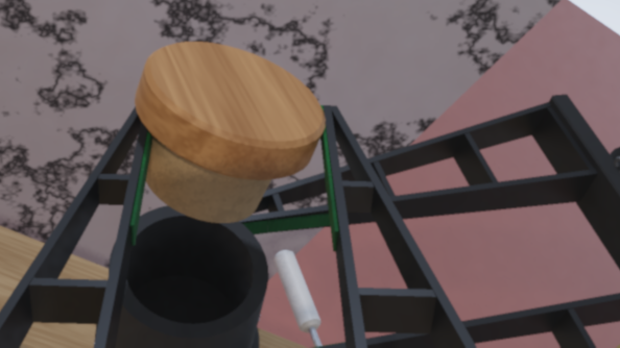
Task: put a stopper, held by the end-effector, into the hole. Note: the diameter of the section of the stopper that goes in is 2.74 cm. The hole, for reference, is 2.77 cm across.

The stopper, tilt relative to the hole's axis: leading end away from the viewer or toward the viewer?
toward

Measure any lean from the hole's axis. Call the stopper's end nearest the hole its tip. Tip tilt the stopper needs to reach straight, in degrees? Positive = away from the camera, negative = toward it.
+16°

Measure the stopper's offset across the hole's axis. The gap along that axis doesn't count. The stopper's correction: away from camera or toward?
Toward the camera.
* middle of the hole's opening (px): (189, 266)
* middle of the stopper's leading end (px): (201, 183)
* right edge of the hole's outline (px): (253, 277)
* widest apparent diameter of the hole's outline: 129 px
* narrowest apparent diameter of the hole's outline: 107 px
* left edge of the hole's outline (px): (125, 256)
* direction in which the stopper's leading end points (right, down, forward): [-0.32, 0.84, 0.43]
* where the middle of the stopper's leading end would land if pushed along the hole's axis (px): (194, 225)
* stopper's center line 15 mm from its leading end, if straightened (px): (209, 136)
